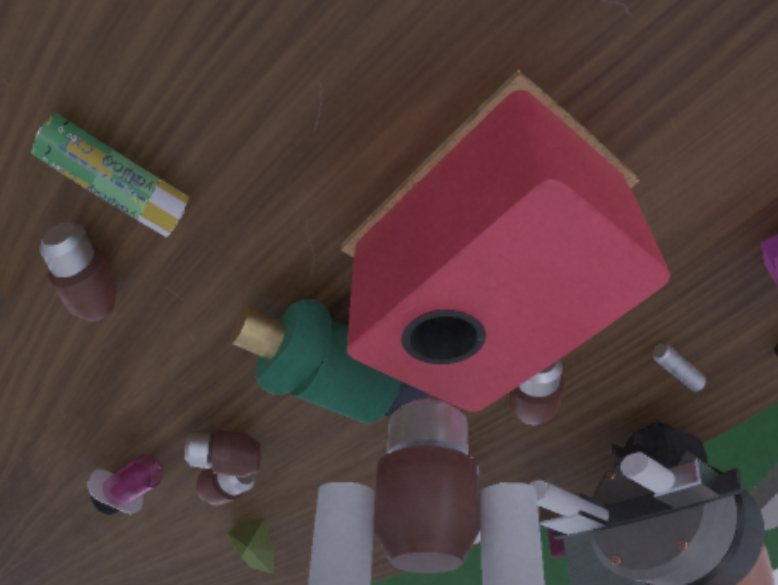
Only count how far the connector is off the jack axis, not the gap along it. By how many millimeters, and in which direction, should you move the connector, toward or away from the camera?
7 mm away from the camera

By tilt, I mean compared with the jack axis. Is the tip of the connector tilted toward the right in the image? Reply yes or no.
yes

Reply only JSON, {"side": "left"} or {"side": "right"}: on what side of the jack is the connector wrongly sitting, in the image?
{"side": "left"}
